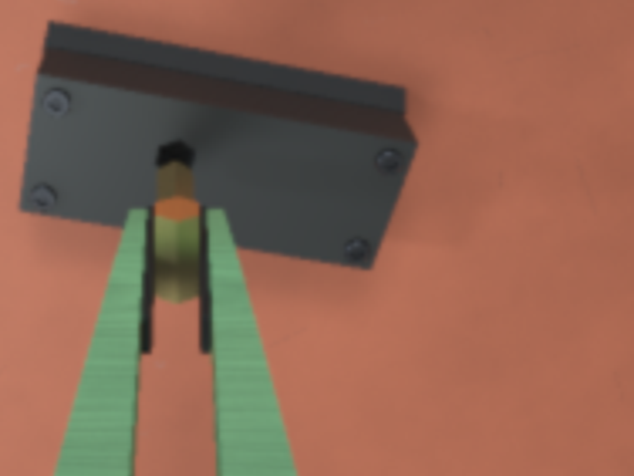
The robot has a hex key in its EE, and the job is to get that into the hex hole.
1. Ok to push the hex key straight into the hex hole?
Not yet. Roll the hex key 11° clockwise, as seen from its rear end. Then guide it straight in.
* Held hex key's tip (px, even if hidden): (174, 178)
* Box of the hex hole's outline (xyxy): [156, 141, 195, 176]
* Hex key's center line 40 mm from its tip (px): (177, 278)
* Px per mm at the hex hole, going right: 4.3
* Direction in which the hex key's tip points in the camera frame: [0.00, -0.47, 0.88]
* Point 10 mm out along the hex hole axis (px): (175, 180)
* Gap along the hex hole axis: 9.1 mm
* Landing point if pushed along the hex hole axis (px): (175, 159)
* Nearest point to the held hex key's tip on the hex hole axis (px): (175, 178)
